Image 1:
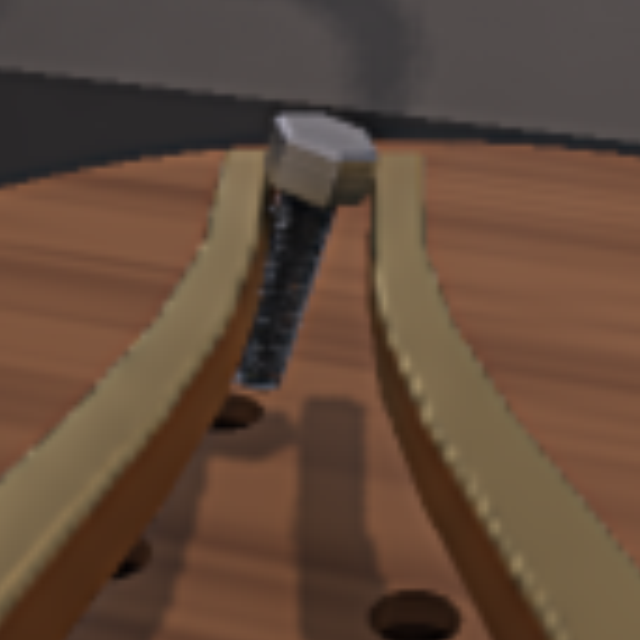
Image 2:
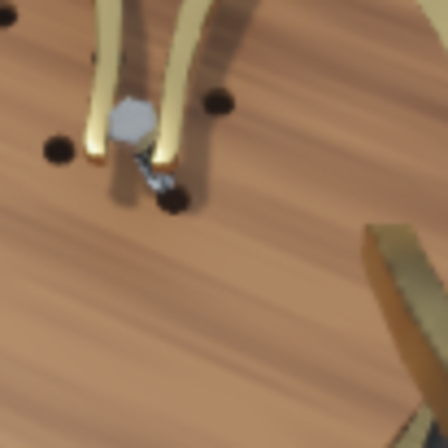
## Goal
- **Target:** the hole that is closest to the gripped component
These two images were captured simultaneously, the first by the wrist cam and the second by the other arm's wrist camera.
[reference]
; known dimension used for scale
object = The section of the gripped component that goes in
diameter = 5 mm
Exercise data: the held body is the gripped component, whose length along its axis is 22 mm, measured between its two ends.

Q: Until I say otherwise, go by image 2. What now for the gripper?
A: Swing the gripped component's tail end 16° to the right, pivoting on its tip. Move the gripped component 2.3 mm to the right and 1.7 mm toward the viewer. Then push it straight in.
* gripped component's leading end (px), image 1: [252, 376]
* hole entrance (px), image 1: [224, 411]
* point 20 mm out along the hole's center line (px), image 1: [223, 183]
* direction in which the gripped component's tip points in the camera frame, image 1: [-0.29, 0.94, 0.19]
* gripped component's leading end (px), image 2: [162, 178]
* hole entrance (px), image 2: [173, 198]
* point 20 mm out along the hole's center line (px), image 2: [178, 147]
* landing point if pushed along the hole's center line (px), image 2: [161, 188]
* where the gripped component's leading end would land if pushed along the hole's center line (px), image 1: [252, 422]
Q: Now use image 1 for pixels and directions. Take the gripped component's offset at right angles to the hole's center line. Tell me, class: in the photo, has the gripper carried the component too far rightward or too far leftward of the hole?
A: It has carried it too far rightward.
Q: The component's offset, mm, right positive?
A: 2.2 mm
